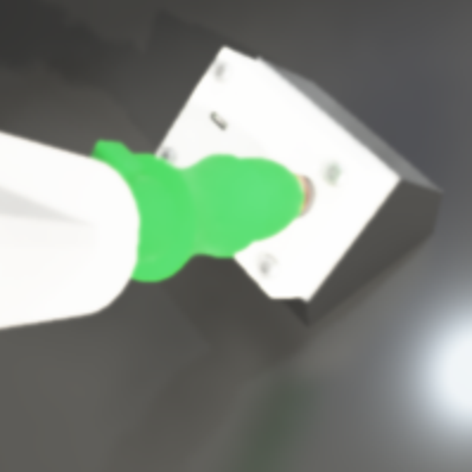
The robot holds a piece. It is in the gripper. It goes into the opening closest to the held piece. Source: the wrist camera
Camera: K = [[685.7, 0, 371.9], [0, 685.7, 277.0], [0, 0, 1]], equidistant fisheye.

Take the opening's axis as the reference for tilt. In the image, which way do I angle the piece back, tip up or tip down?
Tip down
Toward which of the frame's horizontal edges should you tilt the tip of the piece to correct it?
Toward the bottom edge
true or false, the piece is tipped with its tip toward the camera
false
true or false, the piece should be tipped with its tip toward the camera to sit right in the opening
true
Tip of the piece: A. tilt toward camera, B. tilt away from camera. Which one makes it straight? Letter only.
A
